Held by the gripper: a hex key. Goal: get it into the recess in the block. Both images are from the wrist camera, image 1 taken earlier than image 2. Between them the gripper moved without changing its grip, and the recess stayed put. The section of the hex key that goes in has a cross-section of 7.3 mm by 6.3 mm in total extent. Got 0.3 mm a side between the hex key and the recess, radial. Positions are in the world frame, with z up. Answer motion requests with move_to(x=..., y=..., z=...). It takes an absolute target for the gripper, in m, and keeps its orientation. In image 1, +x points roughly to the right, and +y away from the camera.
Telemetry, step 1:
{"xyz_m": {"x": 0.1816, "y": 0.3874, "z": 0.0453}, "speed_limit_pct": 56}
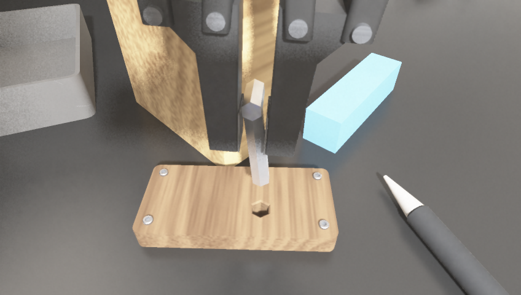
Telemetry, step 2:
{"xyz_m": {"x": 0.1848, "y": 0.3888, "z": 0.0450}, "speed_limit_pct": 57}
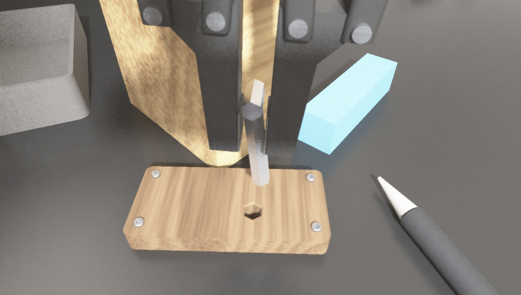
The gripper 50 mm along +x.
move_to(x=0.2348, y=0.3888, z=0.0450)

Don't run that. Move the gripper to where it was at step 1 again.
move_to(x=0.1816, y=0.3874, z=0.0453)
